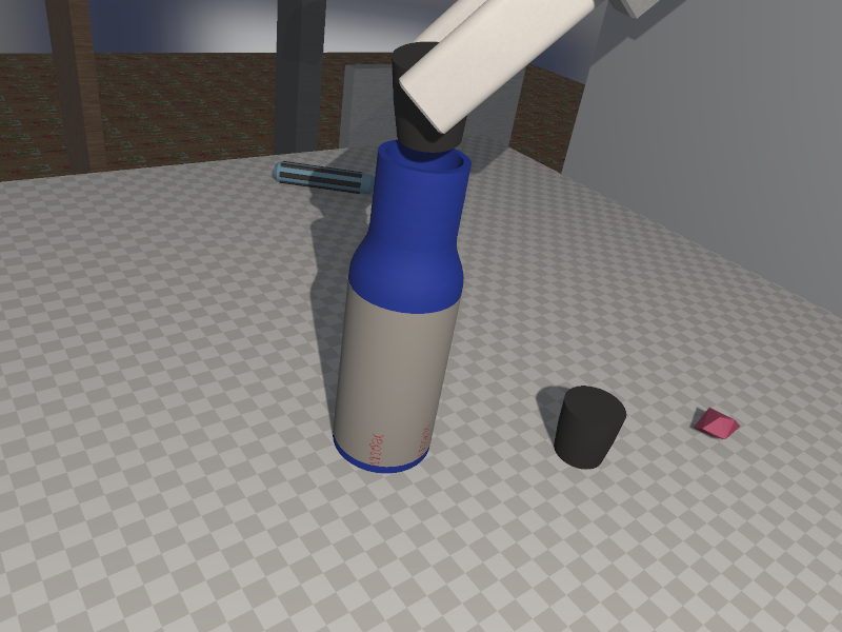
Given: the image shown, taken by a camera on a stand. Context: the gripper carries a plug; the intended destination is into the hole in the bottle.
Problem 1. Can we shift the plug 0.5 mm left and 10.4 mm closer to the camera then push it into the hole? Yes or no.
No. Tilt the plug's back end 5° right and 10° farther from the camera, pivoting on its lower end. Then make that move, and slide it straight in.

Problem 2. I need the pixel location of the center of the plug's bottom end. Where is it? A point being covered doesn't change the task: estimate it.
[429, 136]

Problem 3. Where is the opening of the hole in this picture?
[425, 155]

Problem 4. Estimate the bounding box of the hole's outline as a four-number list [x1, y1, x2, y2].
[385, 141, 463, 170]

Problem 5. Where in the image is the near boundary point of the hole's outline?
[422, 169]

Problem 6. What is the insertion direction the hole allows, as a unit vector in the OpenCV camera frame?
[-0.14, 0.83, 0.54]

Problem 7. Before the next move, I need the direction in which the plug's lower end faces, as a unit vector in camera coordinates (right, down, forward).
[-0.05, 0.73, 0.68]

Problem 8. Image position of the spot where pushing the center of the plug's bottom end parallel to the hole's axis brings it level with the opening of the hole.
[428, 146]
